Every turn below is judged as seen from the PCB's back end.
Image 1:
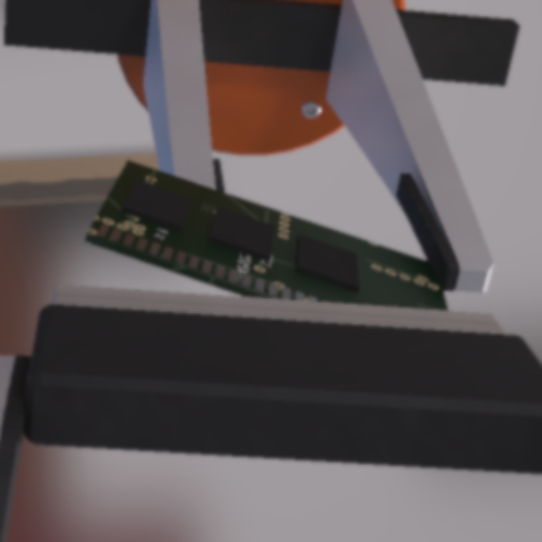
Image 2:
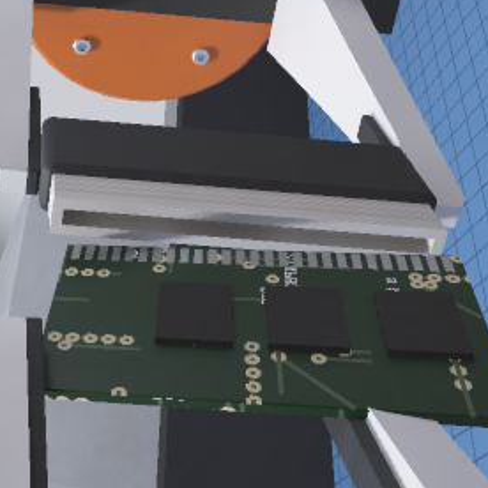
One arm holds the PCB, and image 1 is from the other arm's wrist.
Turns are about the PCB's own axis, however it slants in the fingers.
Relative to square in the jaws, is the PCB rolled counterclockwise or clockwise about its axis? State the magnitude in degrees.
11° counterclockwise
